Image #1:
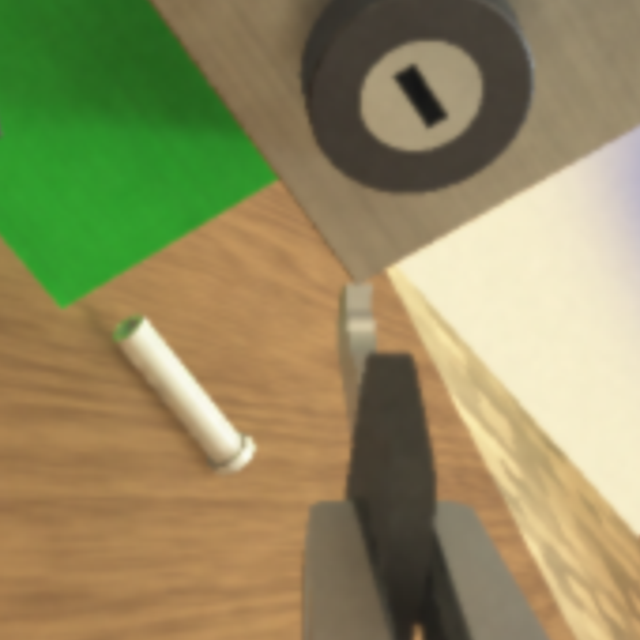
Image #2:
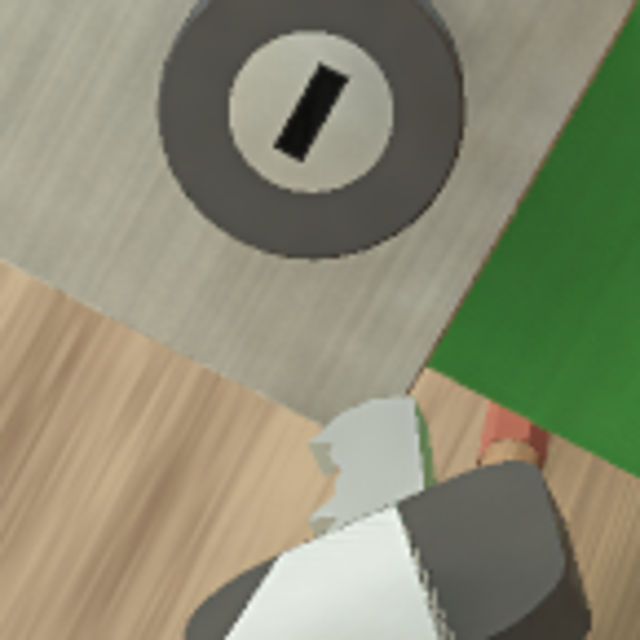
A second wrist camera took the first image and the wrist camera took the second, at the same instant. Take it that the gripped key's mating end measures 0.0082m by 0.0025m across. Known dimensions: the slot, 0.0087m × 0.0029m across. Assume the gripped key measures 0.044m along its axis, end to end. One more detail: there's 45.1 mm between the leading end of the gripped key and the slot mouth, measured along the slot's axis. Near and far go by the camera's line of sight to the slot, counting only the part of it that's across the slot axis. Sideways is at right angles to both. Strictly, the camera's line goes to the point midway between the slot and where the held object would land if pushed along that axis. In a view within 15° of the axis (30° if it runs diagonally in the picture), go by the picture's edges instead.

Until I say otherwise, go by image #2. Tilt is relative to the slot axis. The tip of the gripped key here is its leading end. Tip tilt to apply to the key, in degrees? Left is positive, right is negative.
-2°

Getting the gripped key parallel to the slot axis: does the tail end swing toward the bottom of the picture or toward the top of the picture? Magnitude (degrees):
1° up

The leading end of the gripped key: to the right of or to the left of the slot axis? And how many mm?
5.5 mm right

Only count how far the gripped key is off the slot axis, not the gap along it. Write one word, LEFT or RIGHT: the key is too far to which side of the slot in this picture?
RIGHT

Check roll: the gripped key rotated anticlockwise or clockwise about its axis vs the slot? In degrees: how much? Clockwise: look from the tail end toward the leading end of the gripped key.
36° clockwise

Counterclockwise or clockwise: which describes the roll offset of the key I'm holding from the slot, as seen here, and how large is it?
Clockwise, 36°.

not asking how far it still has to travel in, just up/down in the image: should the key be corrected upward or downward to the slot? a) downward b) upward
b

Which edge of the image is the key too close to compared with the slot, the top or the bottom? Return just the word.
bottom
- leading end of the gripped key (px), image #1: (351, 298)
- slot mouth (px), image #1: (421, 96)
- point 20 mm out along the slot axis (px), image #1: (448, 179)
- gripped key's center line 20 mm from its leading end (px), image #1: (371, 421)
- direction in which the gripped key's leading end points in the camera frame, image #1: [0.05, -0.64, 0.77]
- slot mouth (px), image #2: (311, 112)
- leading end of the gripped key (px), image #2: (364, 421)
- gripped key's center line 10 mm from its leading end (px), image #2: (368, 474)
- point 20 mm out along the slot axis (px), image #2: (300, 162)
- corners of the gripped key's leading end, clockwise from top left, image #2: (340, 413), (373, 398), (388, 429), (356, 444)
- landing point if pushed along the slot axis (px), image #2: (374, 253)
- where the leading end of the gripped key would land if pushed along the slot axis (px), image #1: (304, 92)
